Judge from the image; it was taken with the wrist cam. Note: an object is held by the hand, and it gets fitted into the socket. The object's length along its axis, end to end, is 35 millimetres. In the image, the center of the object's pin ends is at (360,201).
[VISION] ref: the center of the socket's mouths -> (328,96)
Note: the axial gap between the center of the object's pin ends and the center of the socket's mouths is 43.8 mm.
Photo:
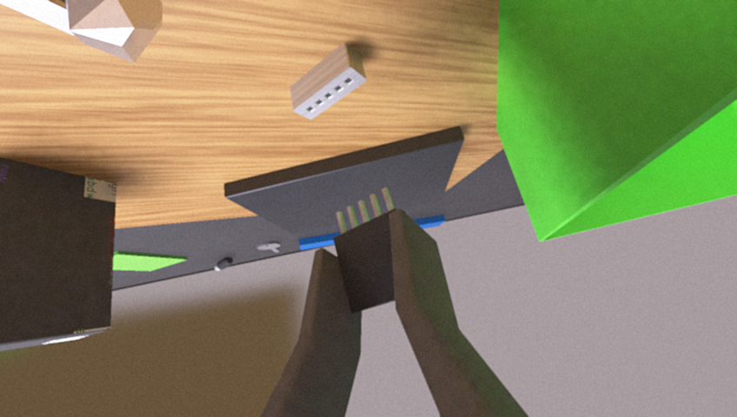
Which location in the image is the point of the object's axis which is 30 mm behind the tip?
(385,287)
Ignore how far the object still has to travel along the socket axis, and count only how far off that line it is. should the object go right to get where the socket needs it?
no
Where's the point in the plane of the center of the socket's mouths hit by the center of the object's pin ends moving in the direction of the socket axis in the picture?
(338,96)
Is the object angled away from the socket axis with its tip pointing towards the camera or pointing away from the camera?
away
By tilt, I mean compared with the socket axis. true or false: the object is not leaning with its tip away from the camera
false
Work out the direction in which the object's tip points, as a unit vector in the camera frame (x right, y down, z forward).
[-0.27, -0.91, 0.31]
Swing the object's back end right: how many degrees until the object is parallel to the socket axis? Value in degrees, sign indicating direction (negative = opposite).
-4
